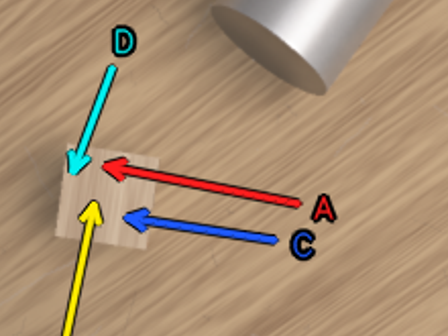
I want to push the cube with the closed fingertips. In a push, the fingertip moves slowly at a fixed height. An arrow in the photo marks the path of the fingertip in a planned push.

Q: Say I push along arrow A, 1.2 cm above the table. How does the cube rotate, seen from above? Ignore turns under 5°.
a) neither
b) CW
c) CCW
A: c
